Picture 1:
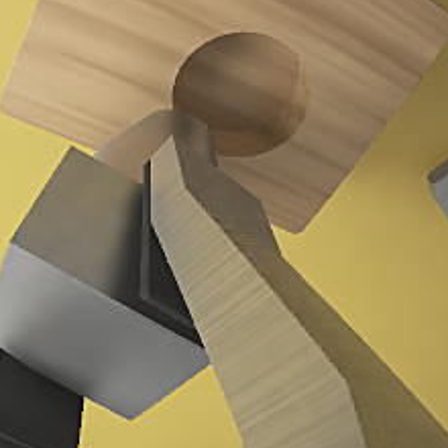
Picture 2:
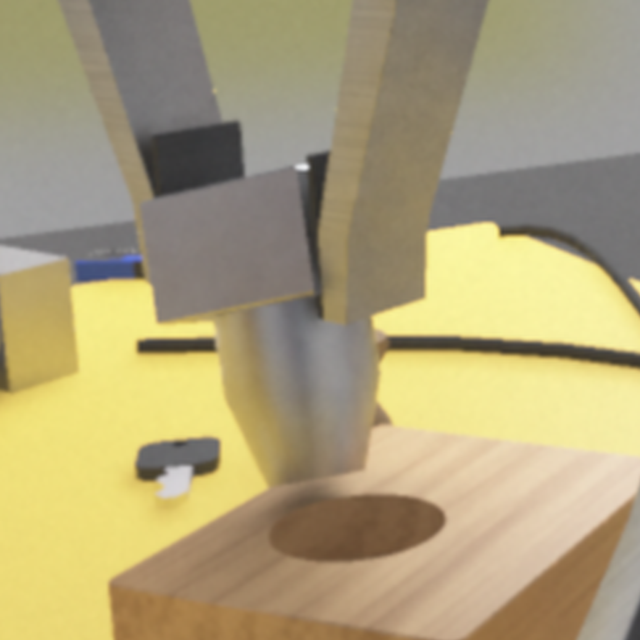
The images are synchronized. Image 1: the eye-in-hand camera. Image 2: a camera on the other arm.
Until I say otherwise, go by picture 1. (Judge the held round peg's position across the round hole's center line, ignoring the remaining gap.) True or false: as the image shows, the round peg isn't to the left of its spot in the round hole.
False

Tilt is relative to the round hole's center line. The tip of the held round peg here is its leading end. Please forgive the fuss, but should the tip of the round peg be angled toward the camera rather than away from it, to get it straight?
No

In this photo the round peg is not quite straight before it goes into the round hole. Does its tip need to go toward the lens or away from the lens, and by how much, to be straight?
Away from the lens, 3.9°

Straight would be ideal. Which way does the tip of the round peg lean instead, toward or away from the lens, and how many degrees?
Toward the lens, 3.9°

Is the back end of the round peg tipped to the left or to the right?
left

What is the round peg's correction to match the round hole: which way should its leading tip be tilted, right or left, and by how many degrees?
Left, 18.9 degrees

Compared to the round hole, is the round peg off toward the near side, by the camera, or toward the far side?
Toward the far side, 6.6 mm.
